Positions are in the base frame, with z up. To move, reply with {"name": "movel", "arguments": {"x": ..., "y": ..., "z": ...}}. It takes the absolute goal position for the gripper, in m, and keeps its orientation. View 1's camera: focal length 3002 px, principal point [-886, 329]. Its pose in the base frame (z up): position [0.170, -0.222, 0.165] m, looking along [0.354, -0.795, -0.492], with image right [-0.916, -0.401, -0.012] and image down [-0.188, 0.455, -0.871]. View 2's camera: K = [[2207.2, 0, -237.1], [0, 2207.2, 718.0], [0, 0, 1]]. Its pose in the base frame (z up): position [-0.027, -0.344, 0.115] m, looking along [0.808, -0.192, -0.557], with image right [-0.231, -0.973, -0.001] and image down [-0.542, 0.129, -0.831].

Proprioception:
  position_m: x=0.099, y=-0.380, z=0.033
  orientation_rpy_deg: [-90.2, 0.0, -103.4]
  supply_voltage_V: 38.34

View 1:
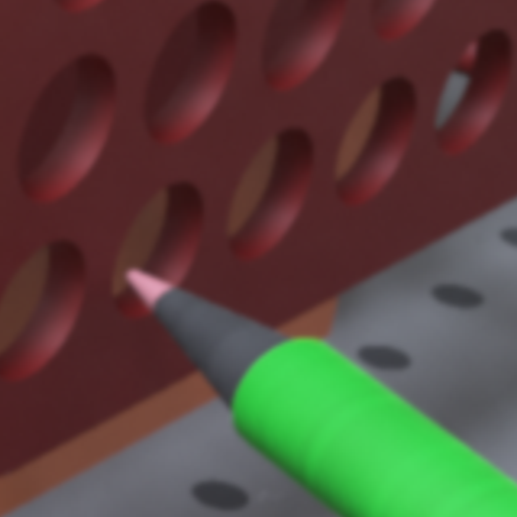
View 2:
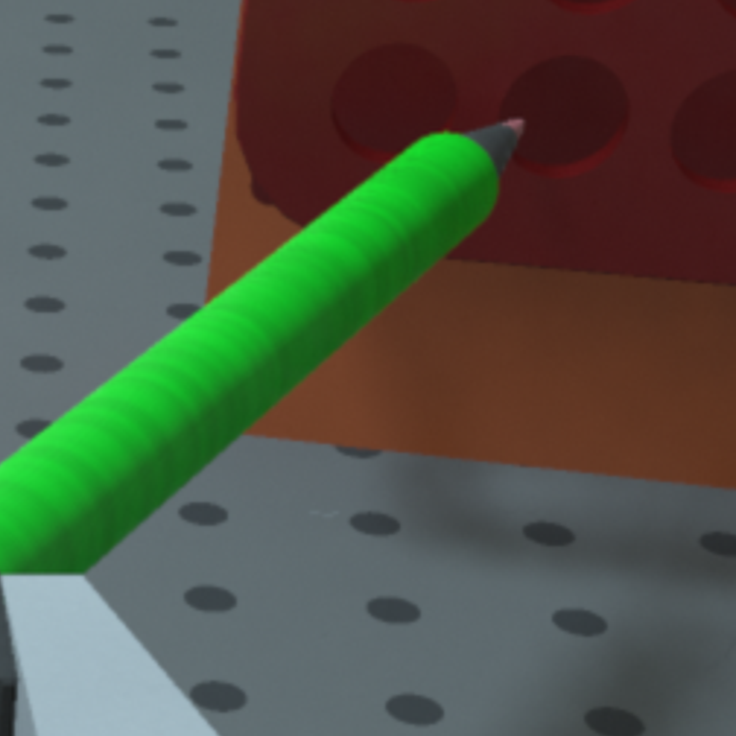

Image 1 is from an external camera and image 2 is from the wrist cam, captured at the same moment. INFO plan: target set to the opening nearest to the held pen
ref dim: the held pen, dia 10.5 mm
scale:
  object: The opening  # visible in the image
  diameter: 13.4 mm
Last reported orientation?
[-90.2, 0.0, -103.4]

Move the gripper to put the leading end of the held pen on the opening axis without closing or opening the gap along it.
{"name": "movel", "arguments": {"x": 0.097, "y": -0.384, "z": 0.034}}
